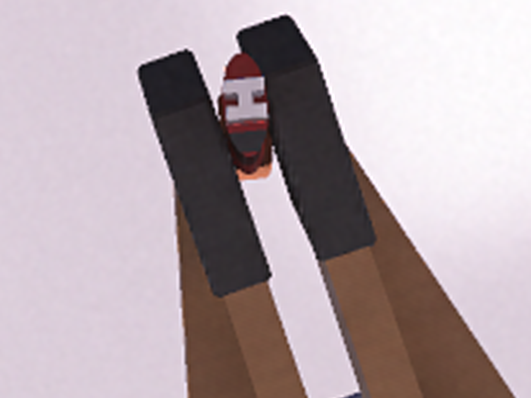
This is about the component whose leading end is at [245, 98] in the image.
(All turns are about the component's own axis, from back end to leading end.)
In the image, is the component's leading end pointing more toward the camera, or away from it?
toward

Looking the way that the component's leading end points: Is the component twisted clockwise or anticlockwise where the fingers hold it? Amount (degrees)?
anticlockwise, 13°
